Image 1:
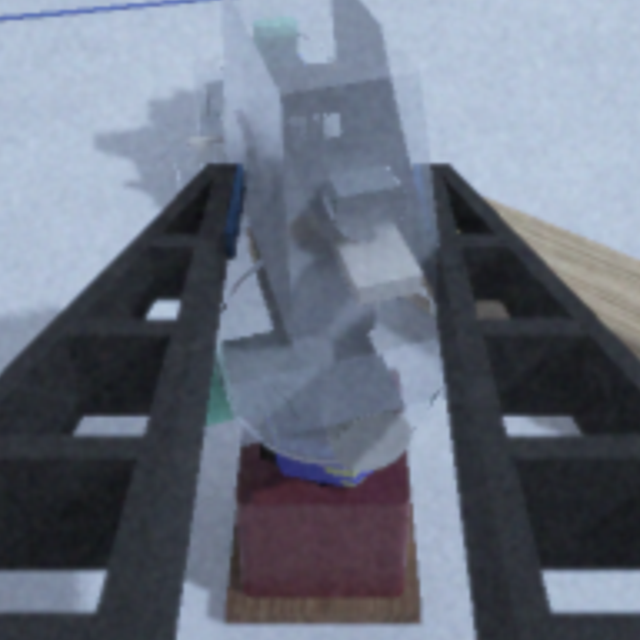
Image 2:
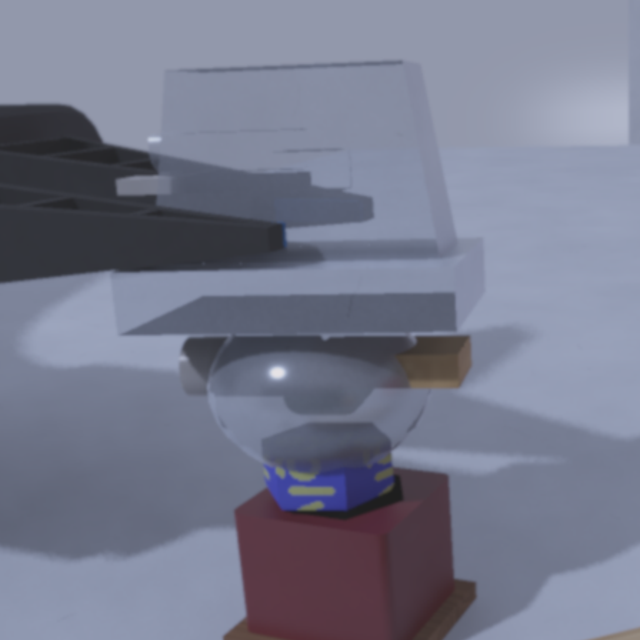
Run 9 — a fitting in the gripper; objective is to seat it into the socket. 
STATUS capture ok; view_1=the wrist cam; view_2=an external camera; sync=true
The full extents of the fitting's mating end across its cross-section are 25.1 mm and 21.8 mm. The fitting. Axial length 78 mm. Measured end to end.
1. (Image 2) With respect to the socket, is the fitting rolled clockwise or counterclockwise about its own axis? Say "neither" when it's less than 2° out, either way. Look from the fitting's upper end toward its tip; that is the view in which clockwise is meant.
Counterclockwise
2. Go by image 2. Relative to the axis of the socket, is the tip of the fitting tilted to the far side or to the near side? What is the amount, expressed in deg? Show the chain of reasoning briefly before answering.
If it were straight, the fitting would be seen about 67° from end-on
It's seen about 70° from end-on
Its upper end leans 70 - 67 = 3° to the far side, so its tip points to the near side
Answer: Near side, 3°
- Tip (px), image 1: (334, 434)
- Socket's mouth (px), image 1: (323, 430)
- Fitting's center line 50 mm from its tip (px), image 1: (319, 196)
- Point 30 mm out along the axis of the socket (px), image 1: (322, 298)
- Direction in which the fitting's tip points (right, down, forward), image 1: [0.04, 0.84, 0.54]
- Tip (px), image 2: (329, 489)
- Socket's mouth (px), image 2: (344, 492)
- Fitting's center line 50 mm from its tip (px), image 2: (308, 227)
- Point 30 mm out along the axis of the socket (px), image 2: (332, 342)
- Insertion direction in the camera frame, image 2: [0.04, 0.96, 0.28]
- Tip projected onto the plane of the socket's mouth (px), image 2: (329, 495)
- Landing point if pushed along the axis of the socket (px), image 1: (334, 439)
